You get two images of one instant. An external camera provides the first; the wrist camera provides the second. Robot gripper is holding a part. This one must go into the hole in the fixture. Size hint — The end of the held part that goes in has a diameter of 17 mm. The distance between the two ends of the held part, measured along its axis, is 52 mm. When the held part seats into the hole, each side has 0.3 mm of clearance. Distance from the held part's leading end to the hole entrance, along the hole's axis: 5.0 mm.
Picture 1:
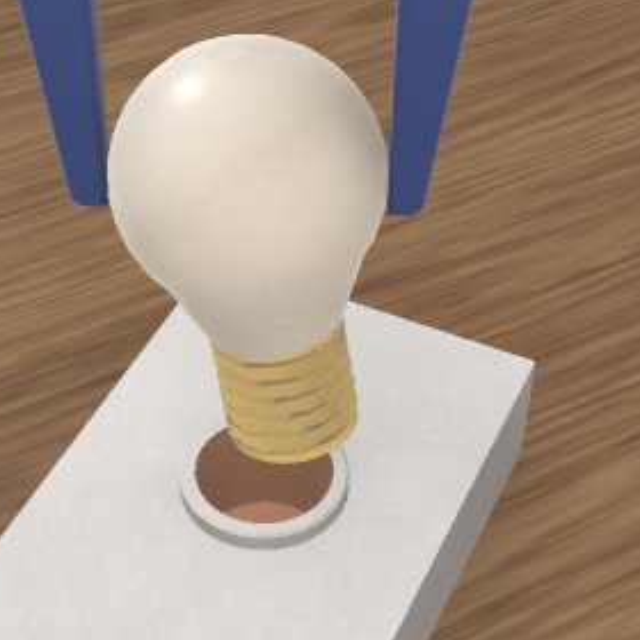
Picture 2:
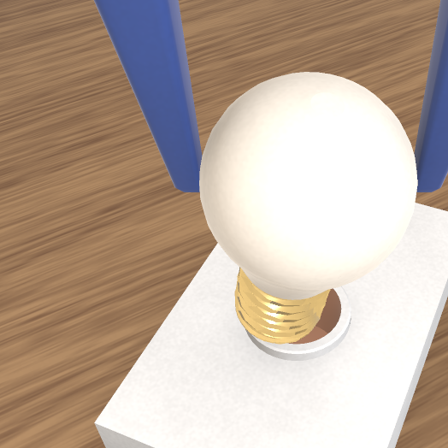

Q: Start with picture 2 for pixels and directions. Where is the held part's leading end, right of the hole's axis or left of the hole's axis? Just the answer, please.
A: Left
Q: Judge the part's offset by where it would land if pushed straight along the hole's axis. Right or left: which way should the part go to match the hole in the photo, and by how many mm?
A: Right, 3.8 mm
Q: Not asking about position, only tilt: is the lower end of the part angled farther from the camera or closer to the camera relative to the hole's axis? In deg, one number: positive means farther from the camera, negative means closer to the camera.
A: +8
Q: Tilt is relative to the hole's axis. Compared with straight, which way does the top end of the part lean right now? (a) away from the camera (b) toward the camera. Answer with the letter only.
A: b
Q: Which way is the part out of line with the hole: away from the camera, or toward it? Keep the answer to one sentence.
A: It is out of line toward the camera.
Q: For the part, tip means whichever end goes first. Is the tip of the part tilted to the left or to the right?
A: The tip is tilted to the left.
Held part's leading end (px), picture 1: (294, 423)
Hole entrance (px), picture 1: (264, 469)
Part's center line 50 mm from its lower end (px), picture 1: (229, 71)
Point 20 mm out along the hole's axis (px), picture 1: (263, 358)
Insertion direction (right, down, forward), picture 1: [-0.02, 0.71, 0.70]
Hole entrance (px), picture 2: (297, 307)
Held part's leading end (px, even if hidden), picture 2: (277, 306)
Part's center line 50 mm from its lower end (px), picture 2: (324, 118)
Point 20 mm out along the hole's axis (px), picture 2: (295, 238)
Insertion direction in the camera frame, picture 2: [0.01, 0.68, 0.73]
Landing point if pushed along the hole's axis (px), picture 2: (278, 321)
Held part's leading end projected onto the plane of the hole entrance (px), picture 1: (294, 449)
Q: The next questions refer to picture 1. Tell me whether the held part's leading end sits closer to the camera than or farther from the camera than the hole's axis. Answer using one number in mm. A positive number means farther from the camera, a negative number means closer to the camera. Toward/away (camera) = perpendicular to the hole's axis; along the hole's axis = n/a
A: +3.4
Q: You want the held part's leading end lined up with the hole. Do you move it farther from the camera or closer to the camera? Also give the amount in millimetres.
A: Closer, 3.4 mm
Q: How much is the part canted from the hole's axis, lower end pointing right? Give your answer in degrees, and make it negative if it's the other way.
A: +9
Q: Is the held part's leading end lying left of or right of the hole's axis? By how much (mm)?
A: Right, 3.8 mm
